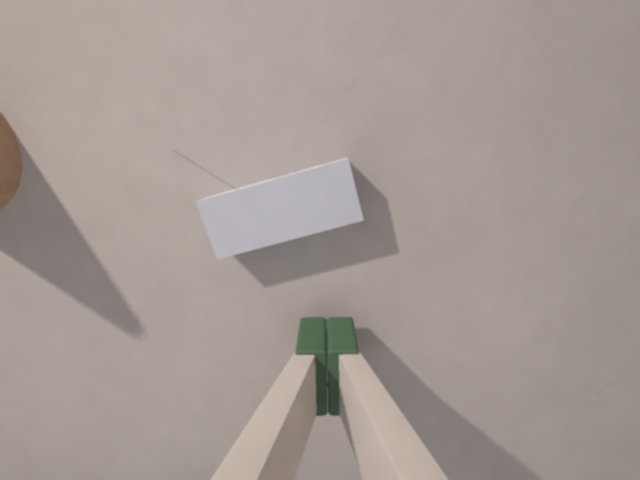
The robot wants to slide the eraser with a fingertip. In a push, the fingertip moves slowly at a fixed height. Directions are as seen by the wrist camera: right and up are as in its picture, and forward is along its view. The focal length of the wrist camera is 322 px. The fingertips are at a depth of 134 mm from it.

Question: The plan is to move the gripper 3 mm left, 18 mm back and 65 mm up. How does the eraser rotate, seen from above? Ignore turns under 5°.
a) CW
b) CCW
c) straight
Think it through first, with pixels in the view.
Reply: The push goes from [326, 345] to [320, 180].
In the view, it goes mostly up.
The center of mass is at [282, 208].
The push's line passes right of the center of mass.
Pushing up, right of the center of mass, turns it counterclockwise.
Answer: b
